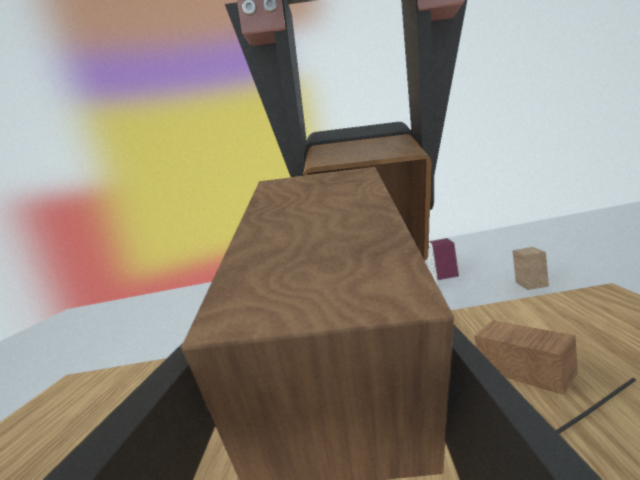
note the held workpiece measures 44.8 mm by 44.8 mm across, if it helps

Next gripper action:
Swing the held workpiece's back end 2° to the far side, pivoting on its tip. Move the held workpiece 19.3 mm right. Then slide it straight in.
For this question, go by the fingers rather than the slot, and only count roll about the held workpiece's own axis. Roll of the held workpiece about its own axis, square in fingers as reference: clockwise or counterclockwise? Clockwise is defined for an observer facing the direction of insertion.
counterclockwise
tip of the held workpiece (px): (324, 226)
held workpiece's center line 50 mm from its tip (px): (326, 299)
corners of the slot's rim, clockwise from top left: (307, 172), (426, 158), (424, 259), (322, 269)
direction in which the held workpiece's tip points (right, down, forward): [-0.03, -0.48, 0.88]
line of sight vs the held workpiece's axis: 25°
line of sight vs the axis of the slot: 27°
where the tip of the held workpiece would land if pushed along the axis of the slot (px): (324, 223)
